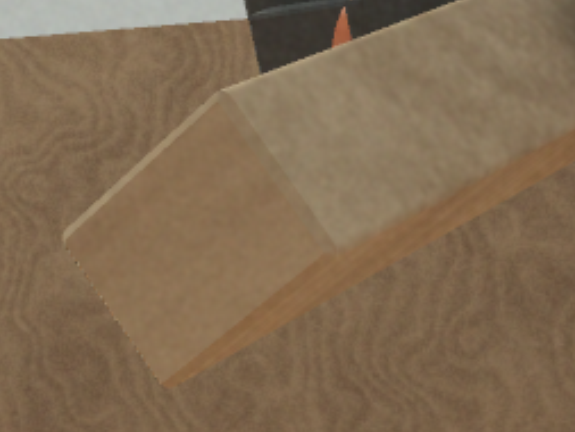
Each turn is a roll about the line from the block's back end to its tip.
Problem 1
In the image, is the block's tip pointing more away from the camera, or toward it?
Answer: Toward

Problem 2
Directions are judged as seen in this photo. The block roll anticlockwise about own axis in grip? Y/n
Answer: Yes
